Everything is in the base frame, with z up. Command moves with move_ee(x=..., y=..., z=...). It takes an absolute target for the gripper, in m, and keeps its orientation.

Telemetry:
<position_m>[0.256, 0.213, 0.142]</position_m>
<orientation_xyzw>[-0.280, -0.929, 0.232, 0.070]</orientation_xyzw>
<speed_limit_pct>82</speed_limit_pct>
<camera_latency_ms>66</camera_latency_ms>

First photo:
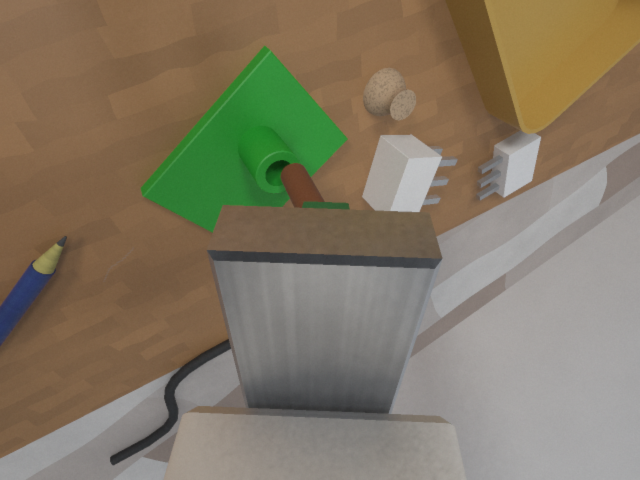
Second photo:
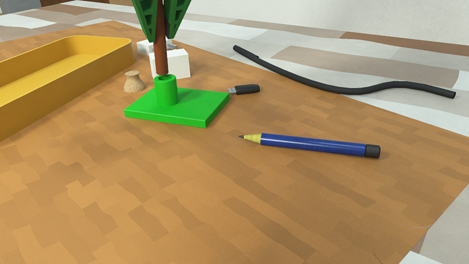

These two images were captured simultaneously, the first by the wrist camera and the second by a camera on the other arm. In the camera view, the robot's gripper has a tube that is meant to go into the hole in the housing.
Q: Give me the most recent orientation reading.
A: [-0.280, -0.929, 0.232, 0.070]

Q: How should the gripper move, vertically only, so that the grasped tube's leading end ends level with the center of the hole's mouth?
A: move_ee(x=0.256, y=0.213, z=0.139)

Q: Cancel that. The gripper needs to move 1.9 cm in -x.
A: move_ee(x=0.237, y=0.213, z=0.142)
